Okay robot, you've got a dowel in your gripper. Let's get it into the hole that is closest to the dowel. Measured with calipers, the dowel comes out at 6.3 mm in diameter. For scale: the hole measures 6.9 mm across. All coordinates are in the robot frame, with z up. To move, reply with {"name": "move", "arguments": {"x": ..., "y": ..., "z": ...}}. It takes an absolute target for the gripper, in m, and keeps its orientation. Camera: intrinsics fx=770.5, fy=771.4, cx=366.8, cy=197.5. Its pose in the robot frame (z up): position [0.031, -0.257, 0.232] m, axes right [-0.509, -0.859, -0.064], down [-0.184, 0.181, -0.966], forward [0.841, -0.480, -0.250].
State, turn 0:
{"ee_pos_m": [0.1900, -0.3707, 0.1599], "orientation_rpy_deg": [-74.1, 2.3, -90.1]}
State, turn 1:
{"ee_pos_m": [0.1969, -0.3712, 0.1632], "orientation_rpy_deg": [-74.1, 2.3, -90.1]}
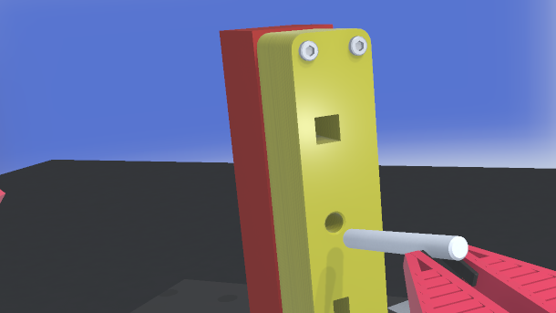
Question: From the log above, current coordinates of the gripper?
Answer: [0.1969, -0.3712, 0.1632]
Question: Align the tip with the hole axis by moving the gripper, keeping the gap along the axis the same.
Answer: {"name": "move", "arguments": {"x": 0.1969, "y": -0.3712, "z": 0.1661}}
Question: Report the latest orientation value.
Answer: [-74.1, 2.3, -90.1]
